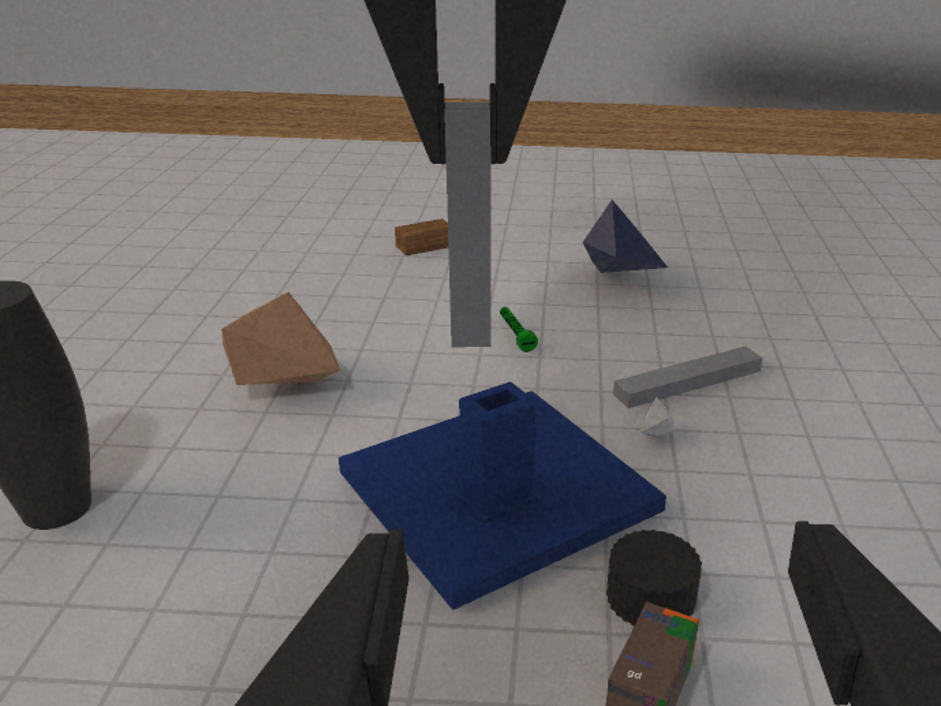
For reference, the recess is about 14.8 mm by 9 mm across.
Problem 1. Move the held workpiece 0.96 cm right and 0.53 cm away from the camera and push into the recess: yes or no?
No. Turn the held workpiece 30 degrees counterclockwise, as seen from its back end. Then make that move, and guide it straight in.
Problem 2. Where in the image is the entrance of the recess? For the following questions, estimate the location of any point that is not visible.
[497, 400]
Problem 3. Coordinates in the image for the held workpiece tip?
[471, 341]
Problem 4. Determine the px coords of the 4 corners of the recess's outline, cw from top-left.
[474, 400], [507, 389], [520, 399], [487, 411]
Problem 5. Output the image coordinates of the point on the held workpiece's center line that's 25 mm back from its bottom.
[470, 278]
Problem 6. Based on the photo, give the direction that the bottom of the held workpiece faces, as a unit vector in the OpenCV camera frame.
[-0.02, 0.87, 0.50]
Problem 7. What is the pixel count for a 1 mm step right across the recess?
2.6
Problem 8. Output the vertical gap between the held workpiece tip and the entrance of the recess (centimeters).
2.82 cm
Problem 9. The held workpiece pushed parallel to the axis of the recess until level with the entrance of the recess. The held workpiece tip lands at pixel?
[472, 407]
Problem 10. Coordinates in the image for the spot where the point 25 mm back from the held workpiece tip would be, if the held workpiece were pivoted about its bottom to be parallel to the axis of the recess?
[470, 278]
